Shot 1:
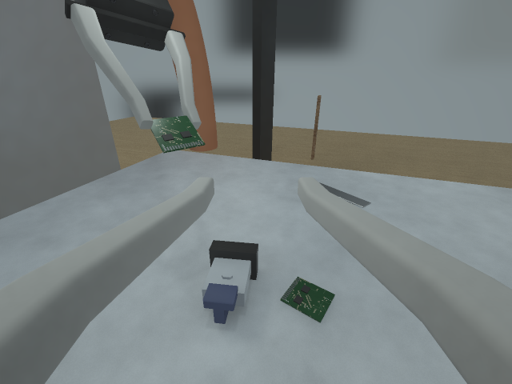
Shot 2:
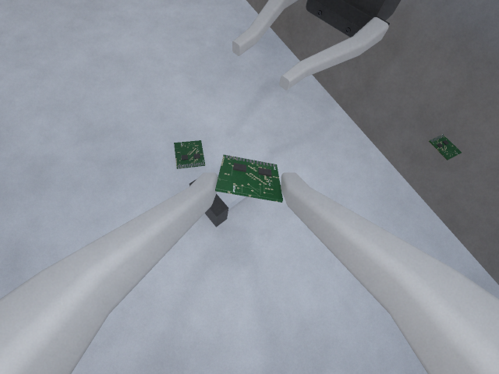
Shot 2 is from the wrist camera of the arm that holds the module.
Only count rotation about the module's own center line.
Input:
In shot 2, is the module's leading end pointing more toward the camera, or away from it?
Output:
away
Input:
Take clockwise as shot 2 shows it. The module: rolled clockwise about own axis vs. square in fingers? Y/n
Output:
yes
